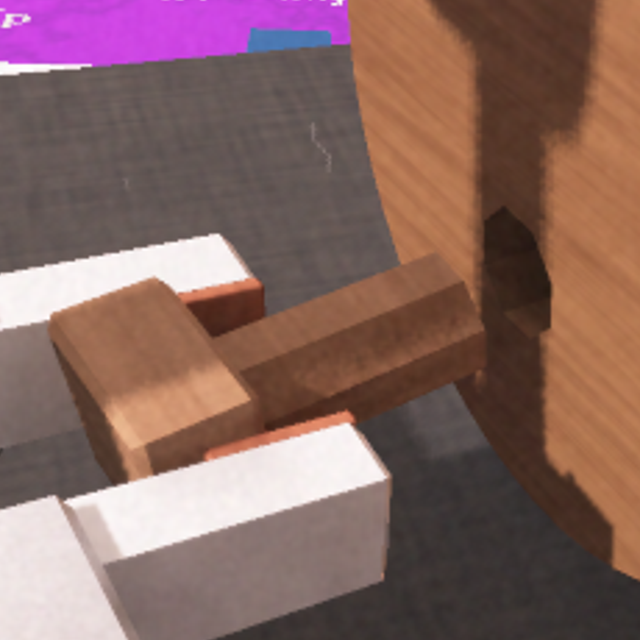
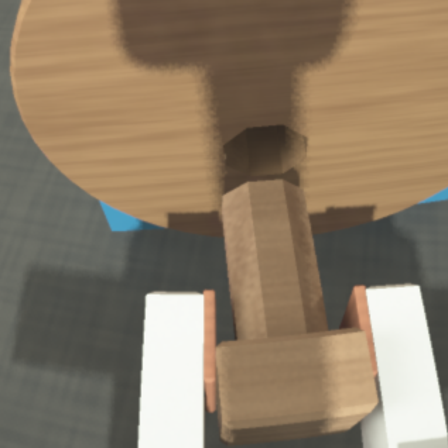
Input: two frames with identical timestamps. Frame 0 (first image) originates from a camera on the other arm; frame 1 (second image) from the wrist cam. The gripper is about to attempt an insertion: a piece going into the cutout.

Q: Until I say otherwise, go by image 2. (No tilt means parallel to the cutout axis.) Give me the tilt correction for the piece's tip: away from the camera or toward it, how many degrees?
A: Away from the camera, 4°
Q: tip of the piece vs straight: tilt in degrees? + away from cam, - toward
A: -4°
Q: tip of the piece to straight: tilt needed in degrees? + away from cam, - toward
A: +4°
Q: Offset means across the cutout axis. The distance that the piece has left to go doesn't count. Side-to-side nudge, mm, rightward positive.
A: 1 mm
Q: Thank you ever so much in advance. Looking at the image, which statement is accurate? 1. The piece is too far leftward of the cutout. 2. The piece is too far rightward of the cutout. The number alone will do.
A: 1
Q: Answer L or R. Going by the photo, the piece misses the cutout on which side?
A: L
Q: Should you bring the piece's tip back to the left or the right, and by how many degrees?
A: The right, 2°
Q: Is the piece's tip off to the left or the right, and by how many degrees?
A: The left, 2°
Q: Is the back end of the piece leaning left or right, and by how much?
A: Right, 2°
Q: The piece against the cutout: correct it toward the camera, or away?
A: toward the camera
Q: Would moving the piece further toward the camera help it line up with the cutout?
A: Yes
